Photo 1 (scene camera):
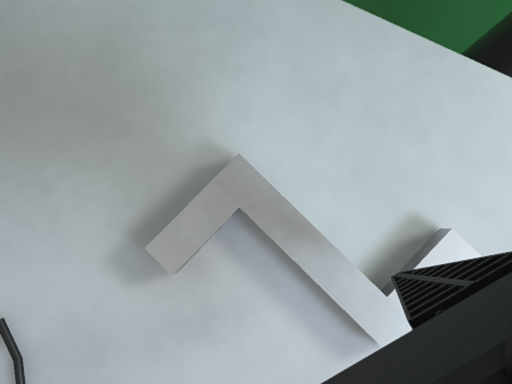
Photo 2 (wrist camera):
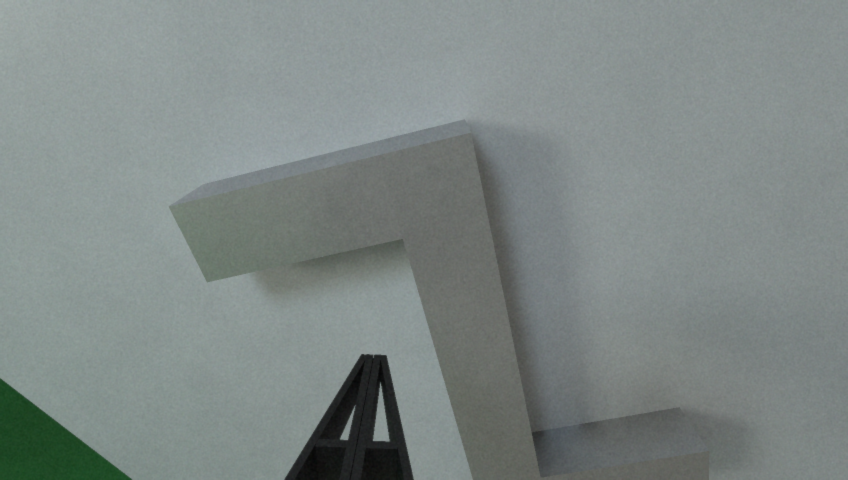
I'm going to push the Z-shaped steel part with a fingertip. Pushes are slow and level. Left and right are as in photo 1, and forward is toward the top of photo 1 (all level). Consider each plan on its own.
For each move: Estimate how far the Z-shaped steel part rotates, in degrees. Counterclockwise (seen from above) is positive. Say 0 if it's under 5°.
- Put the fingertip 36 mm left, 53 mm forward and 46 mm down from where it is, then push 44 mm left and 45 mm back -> 20
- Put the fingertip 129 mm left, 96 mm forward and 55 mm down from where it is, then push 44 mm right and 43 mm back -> 0
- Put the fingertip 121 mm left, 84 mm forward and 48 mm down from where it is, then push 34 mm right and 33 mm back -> 0
